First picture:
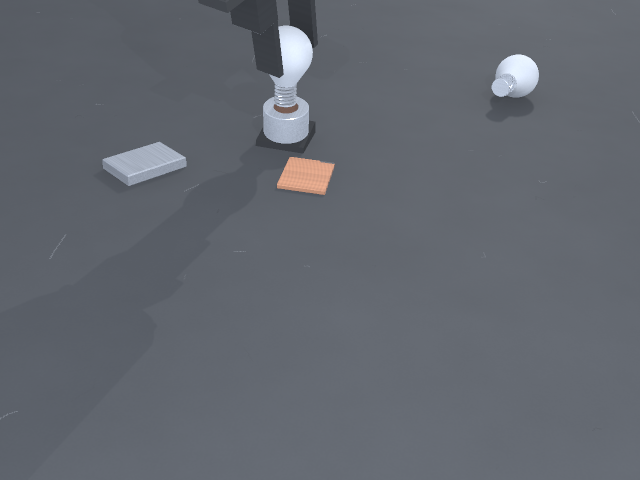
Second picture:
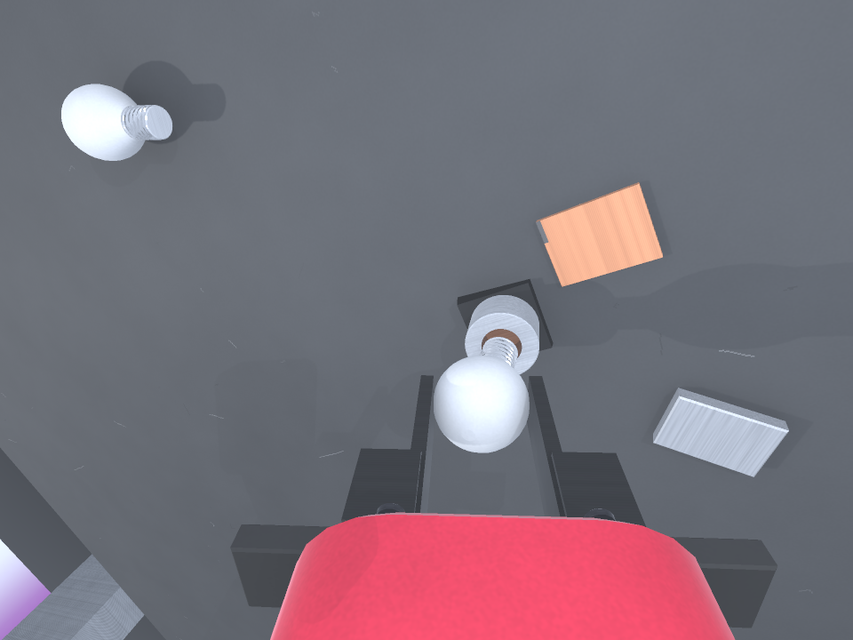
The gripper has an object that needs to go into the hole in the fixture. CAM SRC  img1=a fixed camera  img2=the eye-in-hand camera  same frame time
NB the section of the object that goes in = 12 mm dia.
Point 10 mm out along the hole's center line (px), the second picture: (499, 362)
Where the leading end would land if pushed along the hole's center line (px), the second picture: (501, 348)
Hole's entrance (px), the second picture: (501, 346)
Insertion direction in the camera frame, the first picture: [-0.03, 0.74, 0.67]
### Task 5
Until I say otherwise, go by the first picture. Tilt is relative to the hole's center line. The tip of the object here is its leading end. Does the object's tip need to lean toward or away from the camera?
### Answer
It needs to lean away from the camera.
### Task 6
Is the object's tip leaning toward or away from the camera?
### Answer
It's leaning toward the camera.
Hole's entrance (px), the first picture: (286, 106)
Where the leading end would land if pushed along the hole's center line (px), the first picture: (285, 106)
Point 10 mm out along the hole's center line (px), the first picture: (286, 90)
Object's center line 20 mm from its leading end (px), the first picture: (286, 67)
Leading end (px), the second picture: (500, 351)
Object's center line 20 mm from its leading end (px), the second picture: (487, 387)
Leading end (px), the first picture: (285, 103)
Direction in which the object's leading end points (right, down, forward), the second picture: [0.33, -0.48, 0.81]
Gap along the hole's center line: 1.9 mm
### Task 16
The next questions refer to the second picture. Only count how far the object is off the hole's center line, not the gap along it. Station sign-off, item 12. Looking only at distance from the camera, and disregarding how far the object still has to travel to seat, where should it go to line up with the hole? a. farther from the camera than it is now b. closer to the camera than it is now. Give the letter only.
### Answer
b
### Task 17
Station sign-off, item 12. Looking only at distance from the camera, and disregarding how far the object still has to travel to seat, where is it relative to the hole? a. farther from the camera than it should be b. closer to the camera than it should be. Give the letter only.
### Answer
a
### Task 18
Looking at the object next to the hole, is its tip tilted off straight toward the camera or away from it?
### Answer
Its tip is tilted off toward the camera.
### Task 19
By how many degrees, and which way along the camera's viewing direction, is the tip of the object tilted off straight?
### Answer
5° toward the camera
